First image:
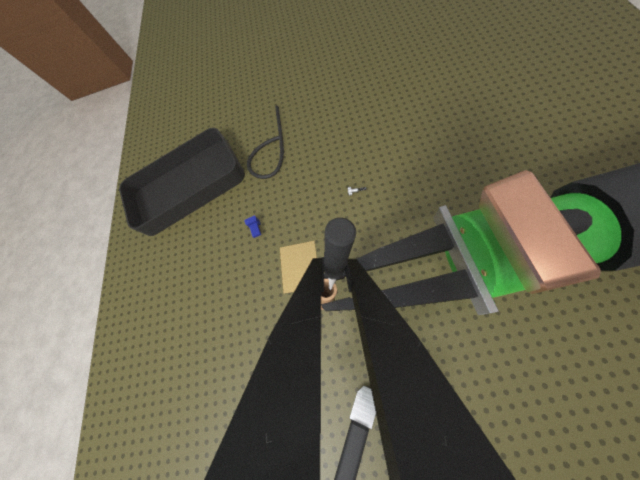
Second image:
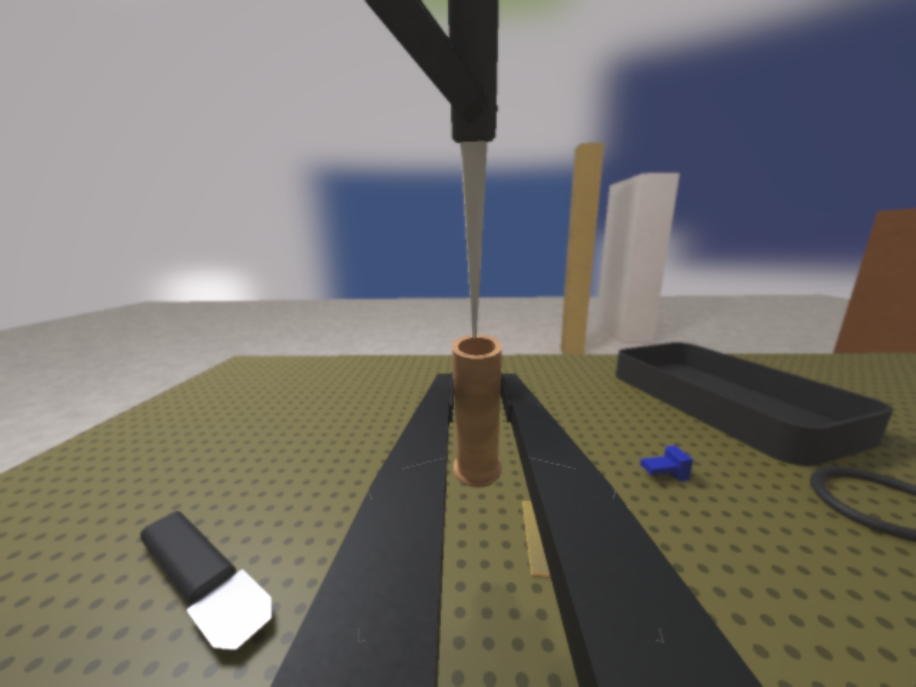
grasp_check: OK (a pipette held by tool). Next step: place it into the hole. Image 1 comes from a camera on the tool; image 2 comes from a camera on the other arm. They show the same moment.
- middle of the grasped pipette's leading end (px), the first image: [330, 288]
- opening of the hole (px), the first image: [326, 289]
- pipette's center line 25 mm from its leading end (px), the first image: [331, 281]
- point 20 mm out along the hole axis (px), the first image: [326, 284]
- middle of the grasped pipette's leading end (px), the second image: [474, 337]
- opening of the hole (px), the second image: [476, 346]
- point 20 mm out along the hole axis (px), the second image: [476, 288]
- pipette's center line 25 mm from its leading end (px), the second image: [474, 258]
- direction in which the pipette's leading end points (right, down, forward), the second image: [0.03, 0.89, 0.46]
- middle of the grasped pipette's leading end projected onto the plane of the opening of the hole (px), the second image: [474, 350]
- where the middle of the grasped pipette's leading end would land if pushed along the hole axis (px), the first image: [330, 289]

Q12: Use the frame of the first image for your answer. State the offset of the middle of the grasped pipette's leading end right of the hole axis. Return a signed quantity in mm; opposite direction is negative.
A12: 3.3

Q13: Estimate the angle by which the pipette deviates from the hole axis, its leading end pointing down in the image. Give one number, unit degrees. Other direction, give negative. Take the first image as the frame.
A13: 0
